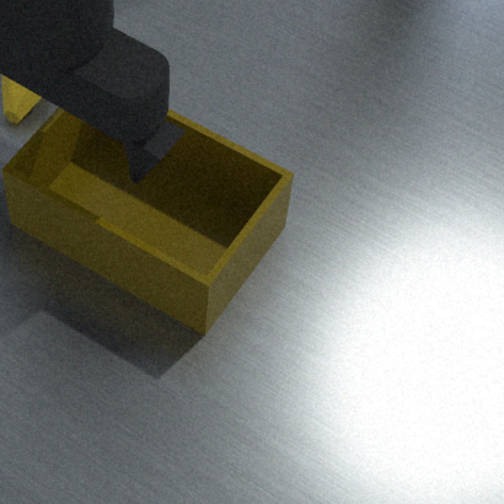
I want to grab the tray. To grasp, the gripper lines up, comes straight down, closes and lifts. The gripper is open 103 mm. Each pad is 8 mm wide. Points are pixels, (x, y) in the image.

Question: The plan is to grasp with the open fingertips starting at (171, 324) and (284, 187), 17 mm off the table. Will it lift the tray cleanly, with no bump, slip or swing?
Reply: Yes.
